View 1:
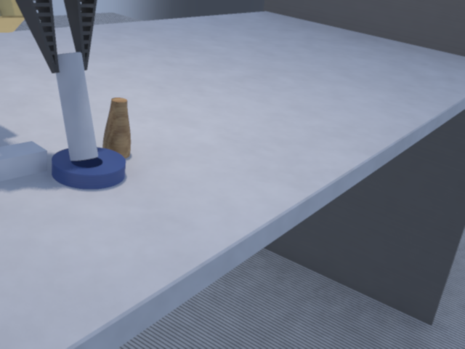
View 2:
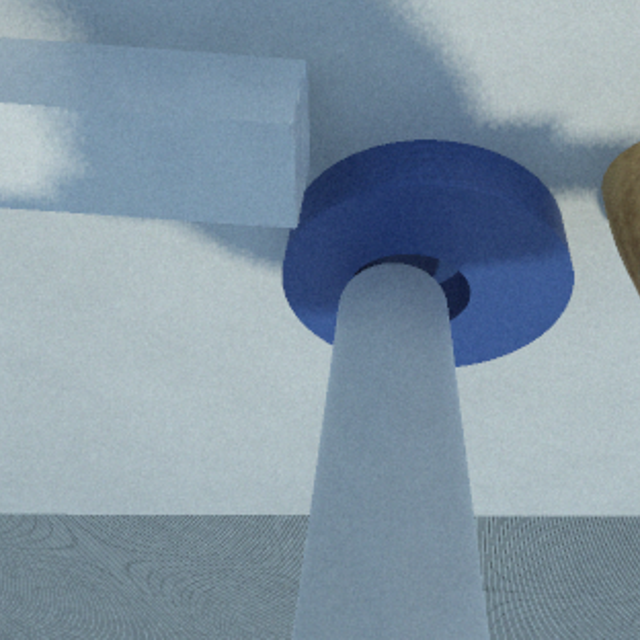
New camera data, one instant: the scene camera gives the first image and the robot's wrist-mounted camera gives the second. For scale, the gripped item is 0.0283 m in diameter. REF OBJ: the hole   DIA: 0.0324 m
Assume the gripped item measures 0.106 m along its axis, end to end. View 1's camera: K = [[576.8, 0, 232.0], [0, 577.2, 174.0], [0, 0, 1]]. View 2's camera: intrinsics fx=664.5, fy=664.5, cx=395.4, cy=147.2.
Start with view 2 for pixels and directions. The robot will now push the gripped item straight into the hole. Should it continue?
No. Swing the gripped item's tail end 20° farther from the camera, pivoting on its tip. Shift the gripped item 4.0 mm right. Then push it straight in.
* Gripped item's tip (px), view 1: [84, 158]
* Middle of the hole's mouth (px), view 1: [87, 161]
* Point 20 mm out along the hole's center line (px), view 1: [87, 143]
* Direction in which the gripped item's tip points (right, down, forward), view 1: [0.12, 0.98, 0.17]
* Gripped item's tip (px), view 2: [393, 310]
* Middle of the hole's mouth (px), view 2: [409, 294]
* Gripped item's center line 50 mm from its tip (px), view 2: [392, 464]
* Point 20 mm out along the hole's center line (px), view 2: [407, 361]
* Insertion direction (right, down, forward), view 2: [0.03, -0.65, 0.76]
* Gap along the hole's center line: 5.0 mm
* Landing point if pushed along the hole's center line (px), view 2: [393, 295]
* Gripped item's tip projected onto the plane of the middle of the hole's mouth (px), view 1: [84, 162]
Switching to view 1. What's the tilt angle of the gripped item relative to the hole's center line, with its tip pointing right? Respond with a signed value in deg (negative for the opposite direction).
11
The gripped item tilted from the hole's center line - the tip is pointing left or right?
Right
